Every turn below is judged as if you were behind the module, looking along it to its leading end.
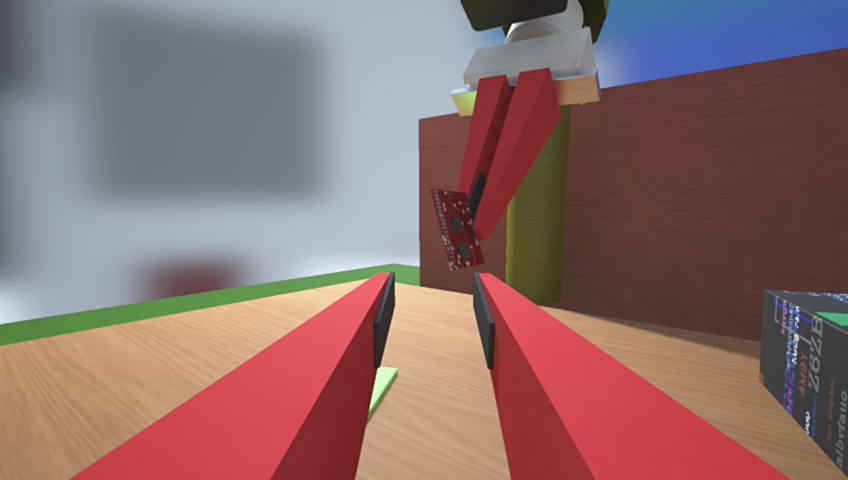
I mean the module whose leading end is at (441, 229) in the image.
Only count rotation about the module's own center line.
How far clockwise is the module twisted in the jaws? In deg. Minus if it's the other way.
18.2
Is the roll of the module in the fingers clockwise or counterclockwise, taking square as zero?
clockwise
